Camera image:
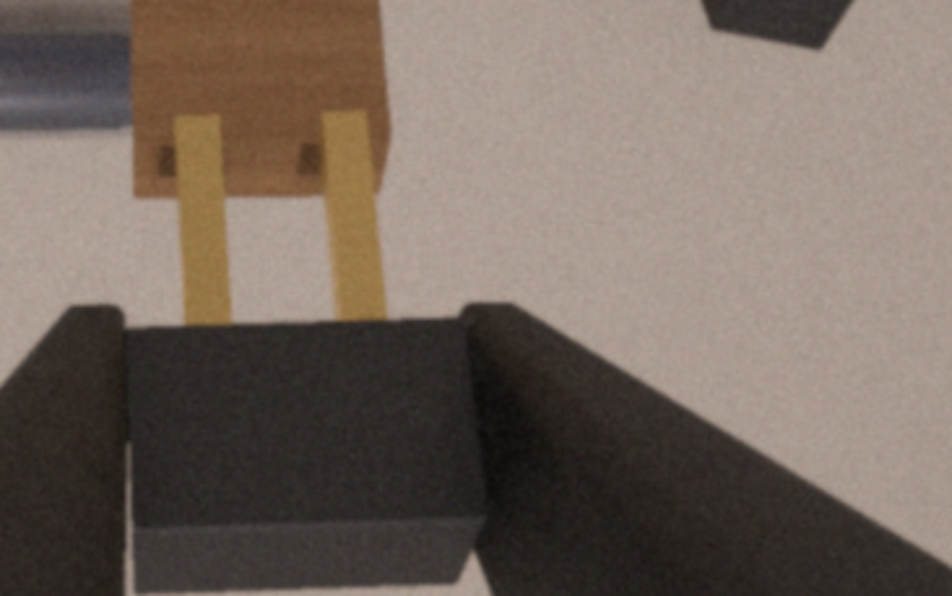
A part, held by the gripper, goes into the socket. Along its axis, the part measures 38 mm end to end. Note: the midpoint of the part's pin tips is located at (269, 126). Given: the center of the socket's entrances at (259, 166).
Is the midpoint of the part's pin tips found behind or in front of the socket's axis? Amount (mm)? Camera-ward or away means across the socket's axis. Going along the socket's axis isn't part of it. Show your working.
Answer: Tip at (269, 126), socket at (259, 166)
Gap along the axis ≈ 0.3 mm
Pushed straight in, it lands at (269, 123)
Its miss has a component of 42.5 px toward the viewer
Scale that way ≈ 6.84 px/mm
Offset = 42.5 / 6.84 = 6.2 mm
Final answer: in front, 6.2 mm
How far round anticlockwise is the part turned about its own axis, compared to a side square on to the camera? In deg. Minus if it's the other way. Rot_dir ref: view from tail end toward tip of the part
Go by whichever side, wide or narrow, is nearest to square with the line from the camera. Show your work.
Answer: Across its tip, its midline runs from (174, 129) to (363, 123)
Square to the camera, that would run from (175, 134) to (364, 117)
So it's rolled about 6° clockwise
Final answer: -6
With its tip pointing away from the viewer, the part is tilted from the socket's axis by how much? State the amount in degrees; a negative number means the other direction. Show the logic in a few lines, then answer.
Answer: Tip at (269, 126)
30 mm back along its center line: (295, 456)
If it were straight, that would be at (287, 456)
The difference has a component of 0.9 px away from the viewer
At about 5.55 px/mm, that's 0.9 / 5.55 = 0.2 mm
Its tail end leans asin(0.2 / 30) = 0° that way
Final answer: 0
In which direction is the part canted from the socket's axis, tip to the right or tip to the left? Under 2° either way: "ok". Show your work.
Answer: Tip at (269, 126)
30 mm back along its center line: (295, 456)
If it were straight, that would be at (287, 456)
The difference has a component of 7.9 px to the right
At about 13.32 px/mm, that's 7.9 / 13.32 = 0.6 mm
Its tail end leans asin(0.6 / 30) = 1° that way, so its tip points to the left
Final answer: ok
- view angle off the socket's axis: 56°
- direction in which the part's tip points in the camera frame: [-0.04, -0.90, 0.43]
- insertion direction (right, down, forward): [-0.02, -0.90, 0.43]
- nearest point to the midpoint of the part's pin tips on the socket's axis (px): (259, 169)
